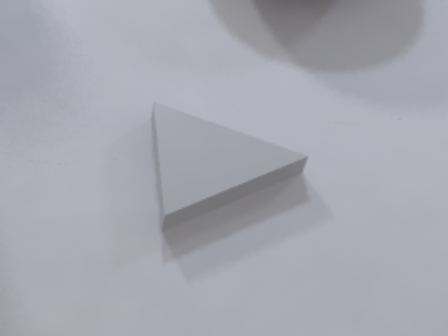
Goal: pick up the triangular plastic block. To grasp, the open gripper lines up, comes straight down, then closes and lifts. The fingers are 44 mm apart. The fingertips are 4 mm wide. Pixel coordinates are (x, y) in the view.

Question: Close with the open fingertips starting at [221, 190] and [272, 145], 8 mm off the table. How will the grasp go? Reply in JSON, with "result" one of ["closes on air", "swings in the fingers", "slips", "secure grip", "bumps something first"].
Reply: {"result": "bumps something first"}
